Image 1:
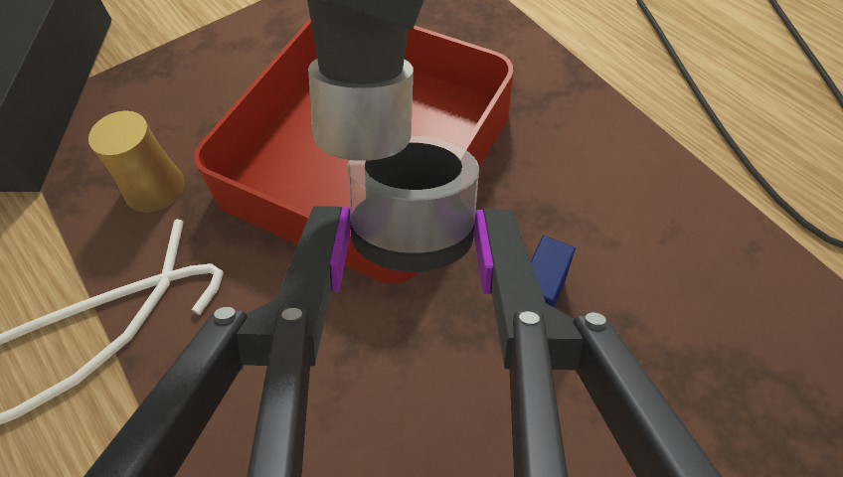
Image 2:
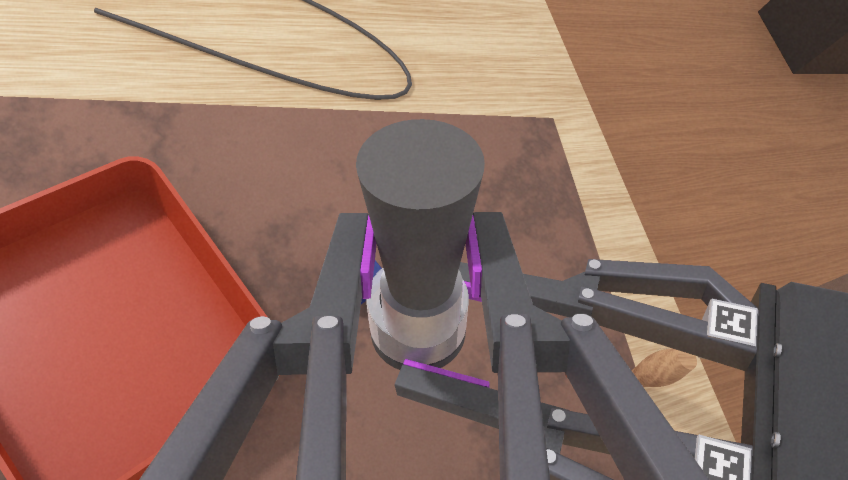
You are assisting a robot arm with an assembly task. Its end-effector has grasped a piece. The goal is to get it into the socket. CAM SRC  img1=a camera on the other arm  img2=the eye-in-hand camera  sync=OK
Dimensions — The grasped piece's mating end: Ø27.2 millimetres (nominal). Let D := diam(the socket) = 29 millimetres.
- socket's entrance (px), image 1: [413, 164]
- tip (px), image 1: [362, 138]
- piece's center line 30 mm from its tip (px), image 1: [360, 30]
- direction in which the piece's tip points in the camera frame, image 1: [-0.04, 0.82, 0.57]
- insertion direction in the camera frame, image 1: [-0.02, 0.82, 0.58]
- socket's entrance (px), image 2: [417, 296]
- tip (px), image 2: [421, 315]
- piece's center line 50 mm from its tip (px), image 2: [420, 223]
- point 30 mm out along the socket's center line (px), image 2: [416, 248]
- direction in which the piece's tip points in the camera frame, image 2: [0.00, 0.63, 0.78]
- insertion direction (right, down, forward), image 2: [0.00, 0.62, 0.78]
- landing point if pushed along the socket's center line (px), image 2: [421, 332]
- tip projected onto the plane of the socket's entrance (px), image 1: [363, 175]
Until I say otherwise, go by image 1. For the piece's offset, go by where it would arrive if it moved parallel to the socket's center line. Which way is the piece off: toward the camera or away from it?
Toward the camera, 6.2 mm.
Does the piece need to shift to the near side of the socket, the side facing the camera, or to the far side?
far
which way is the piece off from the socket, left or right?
left
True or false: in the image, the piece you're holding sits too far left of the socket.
True
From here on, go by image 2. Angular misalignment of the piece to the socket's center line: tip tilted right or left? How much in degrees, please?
0°
